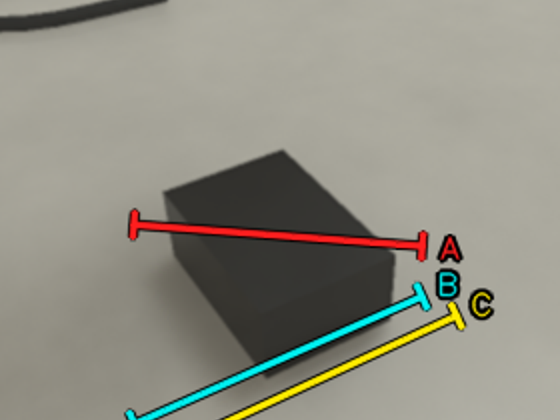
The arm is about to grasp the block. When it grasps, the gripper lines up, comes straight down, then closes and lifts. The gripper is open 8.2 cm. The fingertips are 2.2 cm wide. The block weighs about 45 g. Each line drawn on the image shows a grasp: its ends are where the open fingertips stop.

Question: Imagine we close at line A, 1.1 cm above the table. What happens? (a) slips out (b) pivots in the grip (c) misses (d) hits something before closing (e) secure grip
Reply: e
